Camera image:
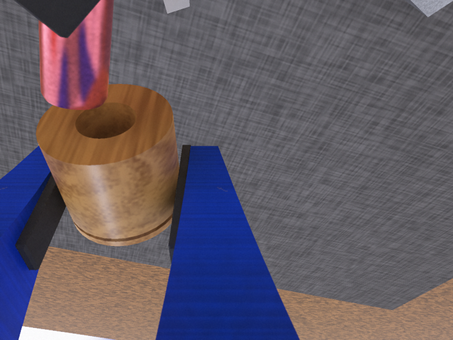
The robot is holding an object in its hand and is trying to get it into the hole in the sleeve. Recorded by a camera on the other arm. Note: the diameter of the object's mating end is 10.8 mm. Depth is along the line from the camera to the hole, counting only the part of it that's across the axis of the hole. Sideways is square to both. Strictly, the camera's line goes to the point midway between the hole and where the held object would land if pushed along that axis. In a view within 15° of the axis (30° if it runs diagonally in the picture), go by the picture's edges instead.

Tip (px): (74, 98)
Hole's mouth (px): (106, 119)
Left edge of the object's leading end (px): (44, 96)
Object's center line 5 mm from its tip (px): (75, 70)
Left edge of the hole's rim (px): (75, 126)
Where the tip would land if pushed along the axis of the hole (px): (83, 125)
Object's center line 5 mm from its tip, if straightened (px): (66, 72)

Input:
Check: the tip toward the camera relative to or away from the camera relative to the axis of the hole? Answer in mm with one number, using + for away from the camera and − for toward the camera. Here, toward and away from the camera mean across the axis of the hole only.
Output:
0

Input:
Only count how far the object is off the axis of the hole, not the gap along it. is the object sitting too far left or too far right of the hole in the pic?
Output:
too far left

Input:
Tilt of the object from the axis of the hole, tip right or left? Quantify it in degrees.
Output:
Left, 17 degrees

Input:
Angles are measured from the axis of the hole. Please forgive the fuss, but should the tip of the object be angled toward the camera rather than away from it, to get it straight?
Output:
No

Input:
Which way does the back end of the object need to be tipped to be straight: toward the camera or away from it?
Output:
The back end needs to be tipped toward the camera.
